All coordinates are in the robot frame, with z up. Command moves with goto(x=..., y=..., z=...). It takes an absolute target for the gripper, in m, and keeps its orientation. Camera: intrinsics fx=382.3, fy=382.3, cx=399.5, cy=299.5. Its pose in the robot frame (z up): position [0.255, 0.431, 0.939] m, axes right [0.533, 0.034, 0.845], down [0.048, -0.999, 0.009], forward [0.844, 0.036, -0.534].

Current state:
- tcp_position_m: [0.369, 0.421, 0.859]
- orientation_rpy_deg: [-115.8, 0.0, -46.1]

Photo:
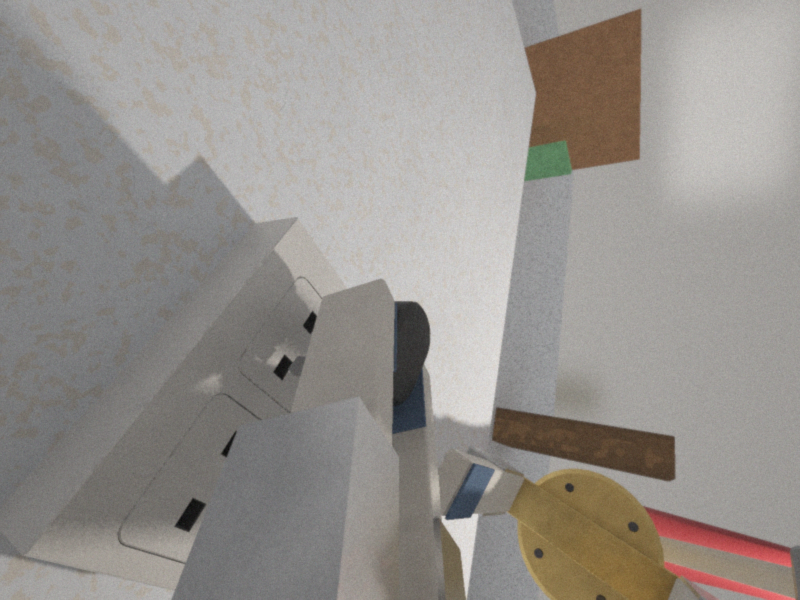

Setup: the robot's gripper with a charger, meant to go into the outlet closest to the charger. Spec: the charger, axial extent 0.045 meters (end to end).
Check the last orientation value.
[-115.8, 0.0, -46.1]

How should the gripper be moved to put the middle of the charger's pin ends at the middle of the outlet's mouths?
goto(x=0.369, y=0.421, z=0.853)
